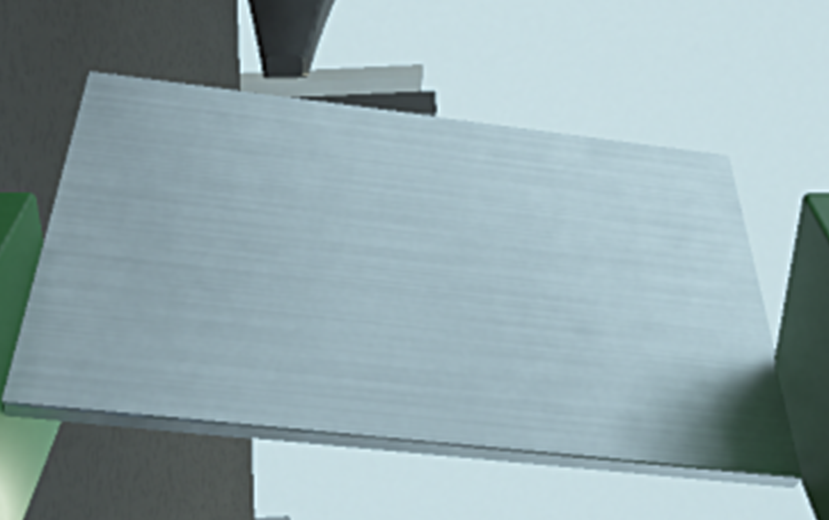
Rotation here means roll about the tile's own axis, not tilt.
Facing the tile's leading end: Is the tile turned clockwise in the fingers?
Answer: no

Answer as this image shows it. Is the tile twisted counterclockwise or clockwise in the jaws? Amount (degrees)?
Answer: clockwise, 11°
